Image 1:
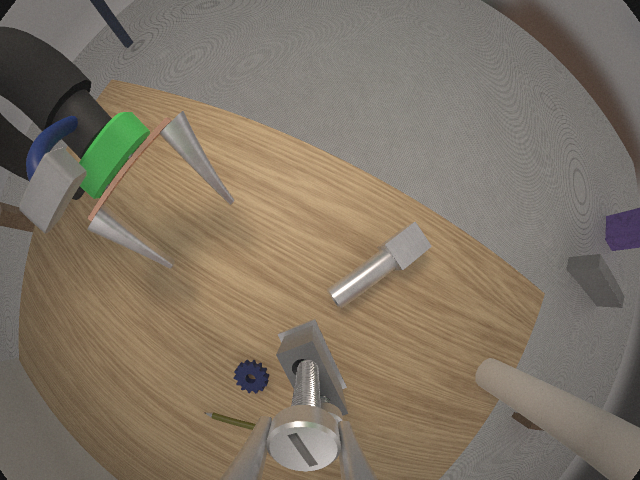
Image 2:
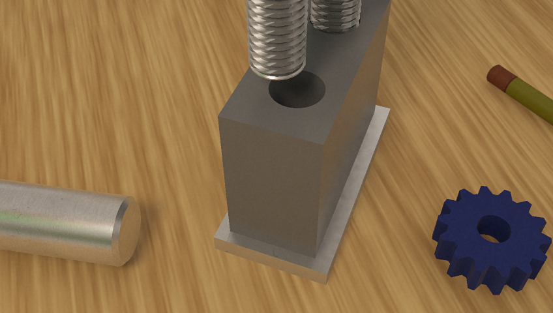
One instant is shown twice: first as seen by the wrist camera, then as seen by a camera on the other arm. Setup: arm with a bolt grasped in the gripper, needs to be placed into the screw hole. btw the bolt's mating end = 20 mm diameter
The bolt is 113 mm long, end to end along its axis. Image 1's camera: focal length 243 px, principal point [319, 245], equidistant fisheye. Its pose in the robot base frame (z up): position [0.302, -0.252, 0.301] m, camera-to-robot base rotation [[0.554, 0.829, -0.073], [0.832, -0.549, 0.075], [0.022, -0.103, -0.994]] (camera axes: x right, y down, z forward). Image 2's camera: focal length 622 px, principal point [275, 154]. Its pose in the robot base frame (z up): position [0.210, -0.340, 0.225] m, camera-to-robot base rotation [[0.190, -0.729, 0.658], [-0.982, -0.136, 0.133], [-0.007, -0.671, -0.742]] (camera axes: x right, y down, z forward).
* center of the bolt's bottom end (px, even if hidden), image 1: [308, 369]
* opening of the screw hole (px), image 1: [302, 368]
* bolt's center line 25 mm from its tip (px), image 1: [307, 380]
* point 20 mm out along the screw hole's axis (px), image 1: [301, 377]
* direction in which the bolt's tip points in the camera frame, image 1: [-0.02, 0.10, 1.00]
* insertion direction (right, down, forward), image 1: [-0.02, 0.10, 0.99]
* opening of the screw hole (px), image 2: [297, 88]
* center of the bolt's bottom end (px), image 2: [277, 63]
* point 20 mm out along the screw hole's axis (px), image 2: [298, 43]
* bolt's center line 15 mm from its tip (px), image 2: [277, 27]
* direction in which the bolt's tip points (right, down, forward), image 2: [0.00, 0.67, 0.74]
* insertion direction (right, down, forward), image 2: [0.01, 0.67, 0.74]
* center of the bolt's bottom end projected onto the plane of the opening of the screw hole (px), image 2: [277, 86]
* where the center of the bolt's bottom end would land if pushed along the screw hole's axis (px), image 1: [308, 364]

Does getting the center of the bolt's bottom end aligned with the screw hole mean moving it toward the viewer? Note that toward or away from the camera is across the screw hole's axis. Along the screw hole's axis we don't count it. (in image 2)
yes

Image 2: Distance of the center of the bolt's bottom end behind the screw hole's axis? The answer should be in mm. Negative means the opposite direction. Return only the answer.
1.0

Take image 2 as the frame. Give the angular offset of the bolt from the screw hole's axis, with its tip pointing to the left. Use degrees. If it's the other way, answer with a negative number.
0

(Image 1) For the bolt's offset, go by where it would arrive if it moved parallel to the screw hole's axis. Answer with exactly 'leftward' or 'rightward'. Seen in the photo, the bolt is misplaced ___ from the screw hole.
rightward

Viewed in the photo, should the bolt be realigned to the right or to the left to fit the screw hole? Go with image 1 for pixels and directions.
Left
